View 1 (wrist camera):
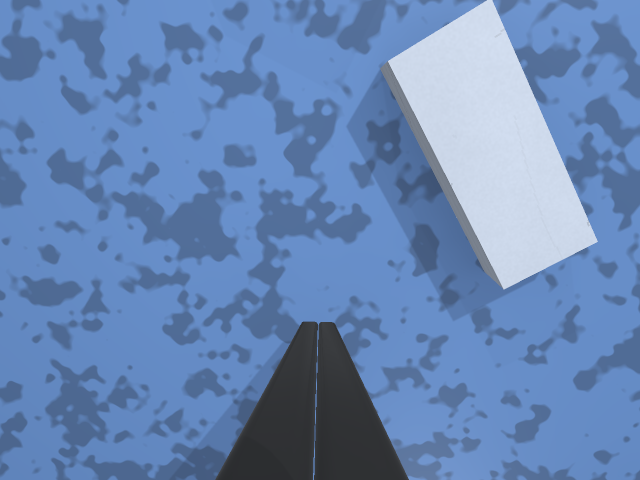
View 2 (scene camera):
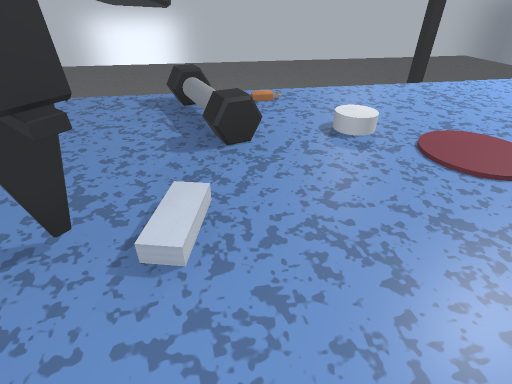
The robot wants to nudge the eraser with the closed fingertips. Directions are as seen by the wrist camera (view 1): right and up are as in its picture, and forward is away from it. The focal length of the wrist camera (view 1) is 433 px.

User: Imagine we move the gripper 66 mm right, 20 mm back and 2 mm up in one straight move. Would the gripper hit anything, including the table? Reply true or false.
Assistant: false

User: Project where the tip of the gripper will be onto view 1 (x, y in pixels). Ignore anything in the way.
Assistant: (629, 347)
